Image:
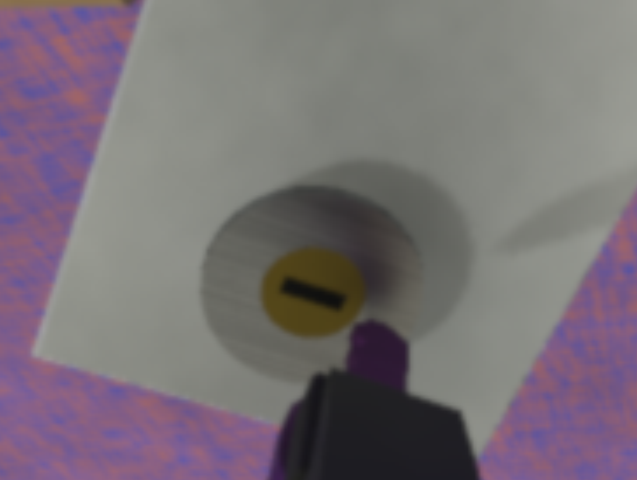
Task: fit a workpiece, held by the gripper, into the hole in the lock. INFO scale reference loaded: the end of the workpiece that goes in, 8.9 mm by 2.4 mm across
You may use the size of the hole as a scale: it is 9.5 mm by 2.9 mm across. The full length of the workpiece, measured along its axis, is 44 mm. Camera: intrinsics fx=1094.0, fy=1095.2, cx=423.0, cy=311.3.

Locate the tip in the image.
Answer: (377, 328)
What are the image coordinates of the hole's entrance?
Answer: (313, 293)
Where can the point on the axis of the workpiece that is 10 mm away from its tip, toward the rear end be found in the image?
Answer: (374, 366)
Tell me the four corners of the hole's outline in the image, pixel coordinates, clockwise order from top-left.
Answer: (285, 275), (348, 295), (340, 311), (278, 291)
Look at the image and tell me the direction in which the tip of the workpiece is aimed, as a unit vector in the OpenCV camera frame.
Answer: [0.00, -0.49, 0.87]
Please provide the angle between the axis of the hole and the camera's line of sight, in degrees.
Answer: 31
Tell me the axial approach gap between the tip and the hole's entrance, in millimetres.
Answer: 3.7
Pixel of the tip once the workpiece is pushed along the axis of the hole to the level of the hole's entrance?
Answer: (375, 314)
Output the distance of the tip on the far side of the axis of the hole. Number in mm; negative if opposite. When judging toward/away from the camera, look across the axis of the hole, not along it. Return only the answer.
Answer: 4.4
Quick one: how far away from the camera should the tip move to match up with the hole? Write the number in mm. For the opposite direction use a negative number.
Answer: -4.4
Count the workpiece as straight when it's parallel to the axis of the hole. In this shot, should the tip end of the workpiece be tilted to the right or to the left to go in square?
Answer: It should be tilted to the left.
